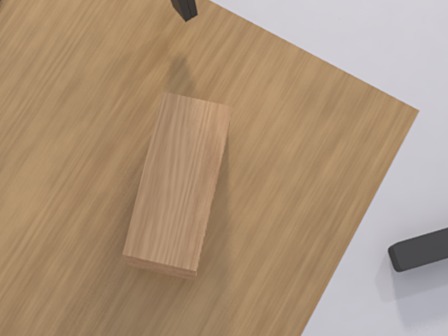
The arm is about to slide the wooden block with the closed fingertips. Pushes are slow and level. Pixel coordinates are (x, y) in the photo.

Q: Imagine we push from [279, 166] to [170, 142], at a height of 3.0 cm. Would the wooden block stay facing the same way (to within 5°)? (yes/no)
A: no
